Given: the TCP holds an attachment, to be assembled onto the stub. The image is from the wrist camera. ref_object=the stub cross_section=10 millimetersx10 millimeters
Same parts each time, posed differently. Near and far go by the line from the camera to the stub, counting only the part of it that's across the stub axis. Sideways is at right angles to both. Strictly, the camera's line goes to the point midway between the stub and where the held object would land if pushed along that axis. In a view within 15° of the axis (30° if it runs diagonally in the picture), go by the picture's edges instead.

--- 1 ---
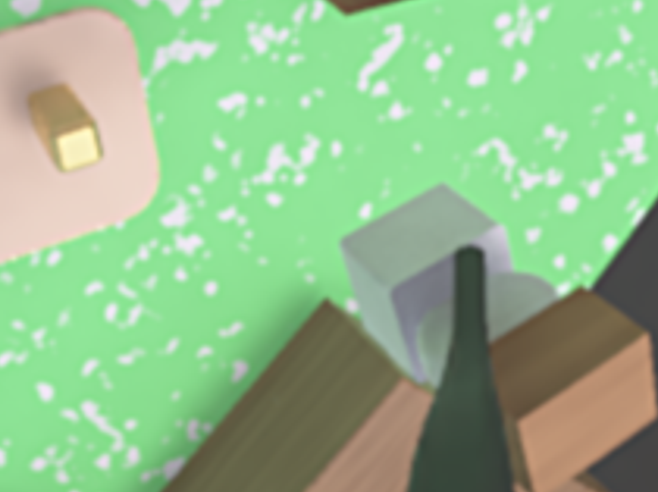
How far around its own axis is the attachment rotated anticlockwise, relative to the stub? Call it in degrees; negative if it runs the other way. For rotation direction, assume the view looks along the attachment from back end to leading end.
9
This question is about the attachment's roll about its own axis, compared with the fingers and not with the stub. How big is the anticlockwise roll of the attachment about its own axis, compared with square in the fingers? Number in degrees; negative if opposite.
9
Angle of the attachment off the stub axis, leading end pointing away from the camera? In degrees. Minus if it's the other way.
0
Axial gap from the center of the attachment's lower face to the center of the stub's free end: 65.2 mm

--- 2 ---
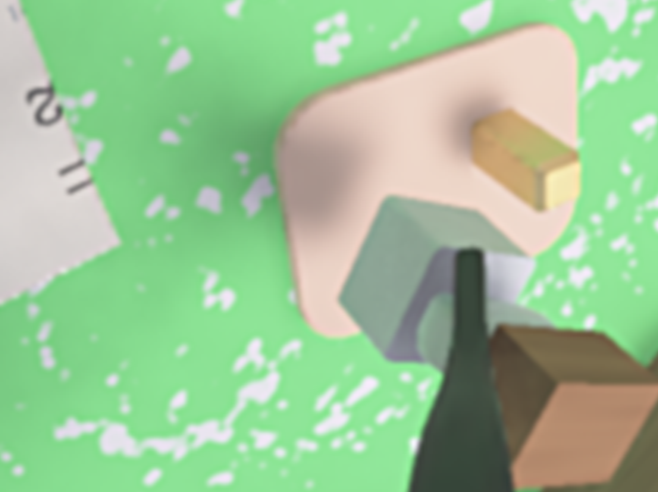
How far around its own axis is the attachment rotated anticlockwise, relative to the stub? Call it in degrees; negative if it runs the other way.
-31
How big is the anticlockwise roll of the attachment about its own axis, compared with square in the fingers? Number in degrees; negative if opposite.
-31
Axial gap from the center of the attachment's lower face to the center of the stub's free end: 0.7 mm
